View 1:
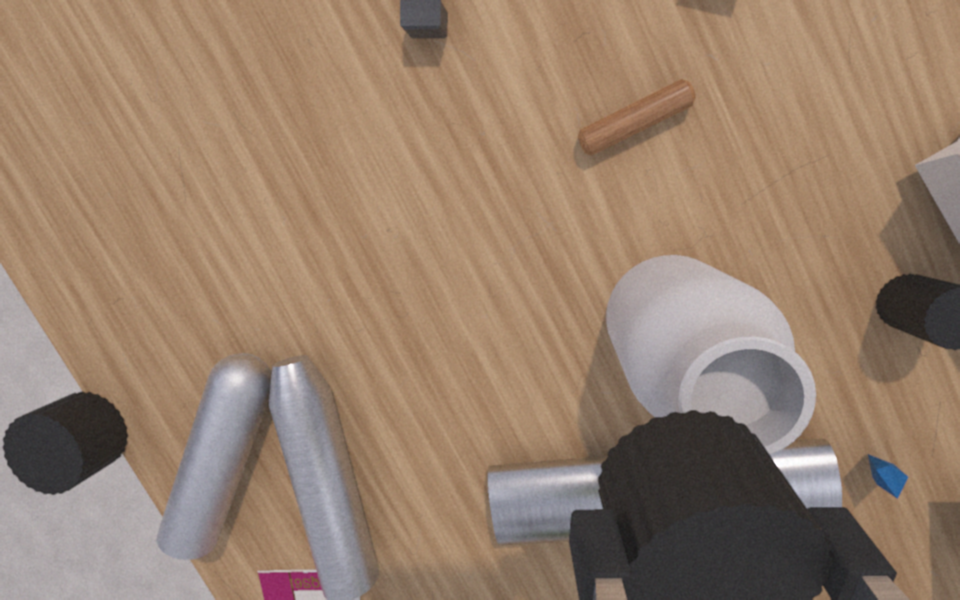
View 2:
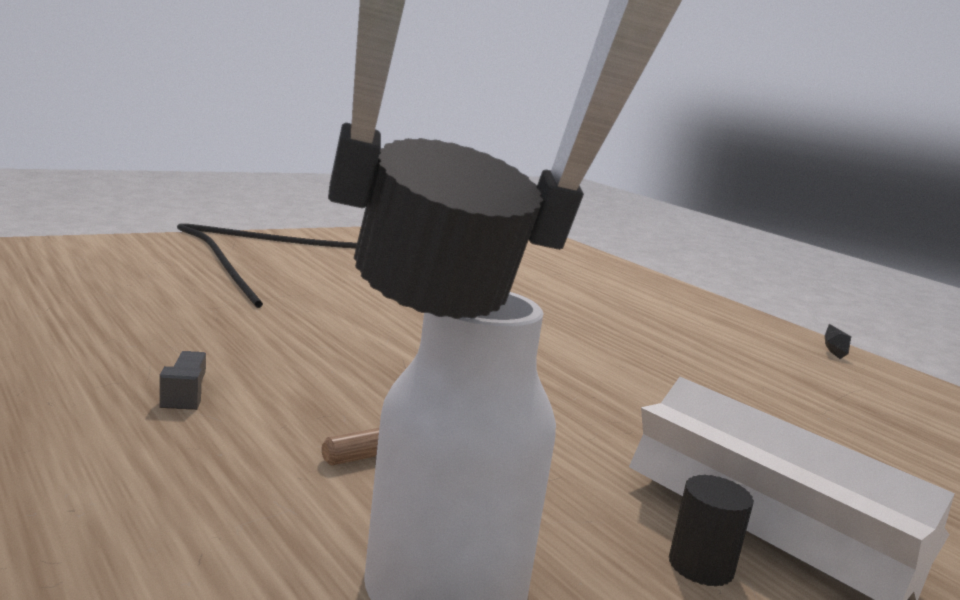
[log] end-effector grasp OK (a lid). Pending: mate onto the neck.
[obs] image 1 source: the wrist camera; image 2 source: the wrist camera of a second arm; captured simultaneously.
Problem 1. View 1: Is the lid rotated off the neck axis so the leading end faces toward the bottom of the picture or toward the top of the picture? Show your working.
Leading end at [680, 477]
20 mm back along its center line: [711, 544]
If it were straight, that would be at [702, 525]
The difference has a component of 20.4 px toward the bottom of the picture
At about 4.17 px/mm, that's 20.4 / 4.17 = 4.9 mm
Its back end leans asin(4.9 / 20) = 14° that way, so its leading end points toward the top of the picture
Answer: Up

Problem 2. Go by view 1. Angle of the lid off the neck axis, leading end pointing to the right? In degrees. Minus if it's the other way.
-7

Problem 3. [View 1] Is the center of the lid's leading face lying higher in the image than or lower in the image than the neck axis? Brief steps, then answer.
Leading end at [680, 477], neck at [746, 400]
Gap along the axis ≈ 12.4 mm
Pushed straight on, it lands at [669, 453]
Its miss has a component of 56.8 px toward the bottom of the picture
Scale that way ≈ 3.51 px/mm
Offset = 56.8 / 3.51 = 16.2 mm
Answer: Lower
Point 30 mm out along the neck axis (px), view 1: [798, 455]
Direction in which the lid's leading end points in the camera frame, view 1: [0.00, -0.44, 0.90]
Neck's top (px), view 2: [484, 303]
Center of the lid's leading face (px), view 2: [432, 272]
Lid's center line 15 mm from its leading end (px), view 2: [447, 222]
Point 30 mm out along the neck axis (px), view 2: [499, 200]
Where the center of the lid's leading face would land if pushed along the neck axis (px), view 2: [427, 317]

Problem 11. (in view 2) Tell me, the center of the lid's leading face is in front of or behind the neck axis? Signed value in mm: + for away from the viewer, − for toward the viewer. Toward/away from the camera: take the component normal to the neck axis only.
-19.2

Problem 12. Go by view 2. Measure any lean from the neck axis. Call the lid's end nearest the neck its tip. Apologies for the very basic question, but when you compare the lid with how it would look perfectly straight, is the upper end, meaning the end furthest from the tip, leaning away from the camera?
No
